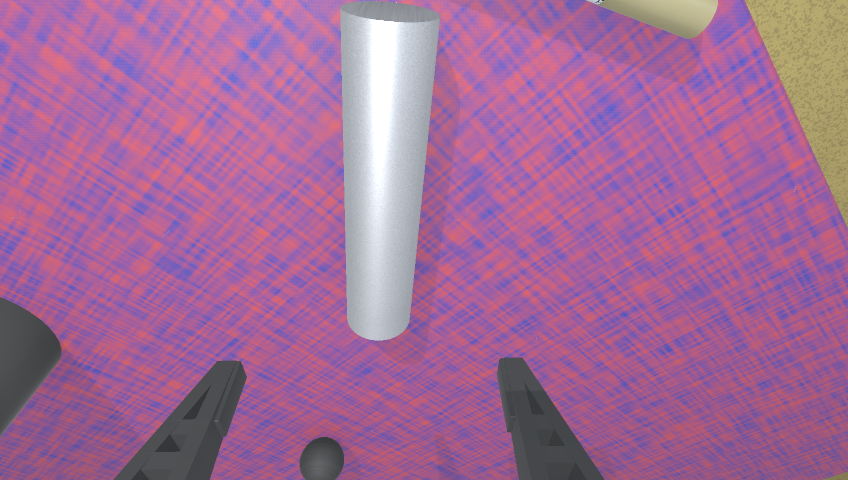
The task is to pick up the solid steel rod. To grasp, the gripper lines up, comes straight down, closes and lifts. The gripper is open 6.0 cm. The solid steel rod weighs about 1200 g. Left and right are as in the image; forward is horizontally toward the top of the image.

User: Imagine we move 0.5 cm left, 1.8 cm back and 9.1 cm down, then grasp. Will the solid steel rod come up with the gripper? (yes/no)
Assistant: no
